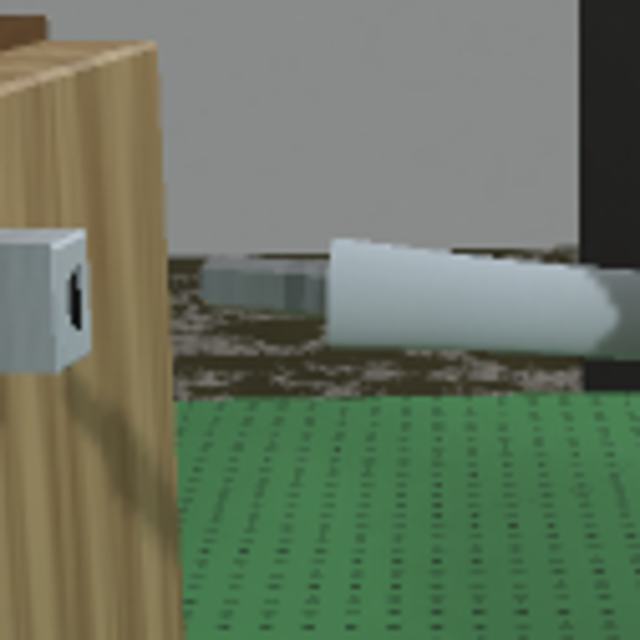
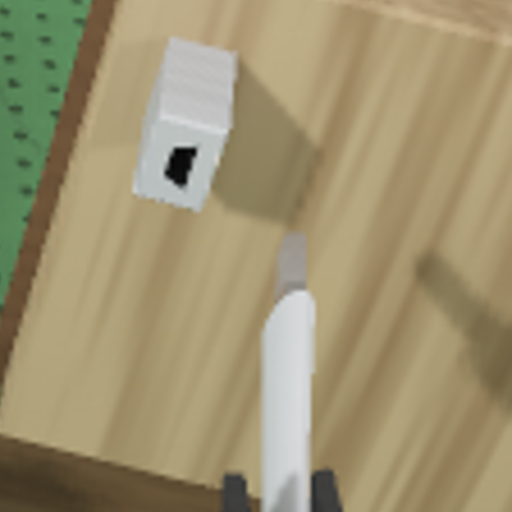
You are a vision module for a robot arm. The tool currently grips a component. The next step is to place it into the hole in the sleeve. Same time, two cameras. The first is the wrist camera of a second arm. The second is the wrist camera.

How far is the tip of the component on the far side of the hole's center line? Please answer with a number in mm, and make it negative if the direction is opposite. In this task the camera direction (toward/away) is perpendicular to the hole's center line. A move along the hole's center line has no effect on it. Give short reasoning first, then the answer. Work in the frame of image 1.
Image 1: tip at [201, 283], hole at [74, 300]
Image 2: tip at [289, 242], hole at [179, 165]
Let g be the gap along the axis, d the offset away from image 1's camera, and s the offset downward in image 1
s ≈ -1.6 mm
In image 1 it looks 10.0 mm out along the axis: 0.93 g + 0.37 d = 10.0
In image 2 it looks 10.8 mm across the axis (right is positive): 0.93 d - 0.36 s = 10.8
Solving: g = 6.4 mm, d = 11.0 mm
Final answer: 11.0
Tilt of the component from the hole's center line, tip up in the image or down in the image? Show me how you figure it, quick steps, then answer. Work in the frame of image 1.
Tip at [201, 283]
30 mm back along its center line: [580, 311]
If it were straight, that would be at [578, 291]
The difference has a component of 19.9 px down in the image
At about 13.23 px/mm, that's 19.9 / 13.23 = 1.5 mm
Its tail end leans asin(1.5 / 30) = 3° that way, so its tip points up in the image
Final answer: up
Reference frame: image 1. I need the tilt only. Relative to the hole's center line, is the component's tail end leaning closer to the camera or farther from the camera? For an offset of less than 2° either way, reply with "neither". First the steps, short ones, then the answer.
Tip at [201, 283]
30 mm back along its center line: [580, 311]
If it were straight, that would be at [578, 291]
The difference has a component of 4.1 px farther from the camera
At about 2.33 px/mm, that's 4.1 / 2.33 = 1.8 mm
Its tail end leans asin(1.8 / 30) = 3° that way, so its tip points closer to the camera
Final answer: farther
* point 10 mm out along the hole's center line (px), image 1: [199, 304]
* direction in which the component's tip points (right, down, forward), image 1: [-0.96, -0.08, 0.27]
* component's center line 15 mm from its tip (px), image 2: [288, 361]
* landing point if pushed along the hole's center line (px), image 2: [291, 200]
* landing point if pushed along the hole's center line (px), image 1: [126, 281]
